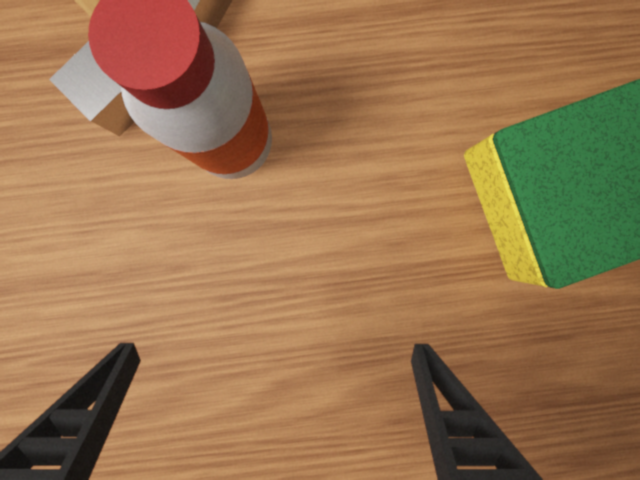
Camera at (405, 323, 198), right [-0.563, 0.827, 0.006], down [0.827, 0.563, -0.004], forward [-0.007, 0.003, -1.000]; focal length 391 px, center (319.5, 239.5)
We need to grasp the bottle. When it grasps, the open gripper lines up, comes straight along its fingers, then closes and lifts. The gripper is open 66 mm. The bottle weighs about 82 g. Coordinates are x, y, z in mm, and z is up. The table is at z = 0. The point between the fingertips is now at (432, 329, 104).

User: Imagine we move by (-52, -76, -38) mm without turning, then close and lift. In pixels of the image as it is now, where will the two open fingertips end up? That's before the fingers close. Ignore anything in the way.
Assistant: (90, 66) and (286, 67)

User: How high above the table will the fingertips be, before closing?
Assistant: 66 mm

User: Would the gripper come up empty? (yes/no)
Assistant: no
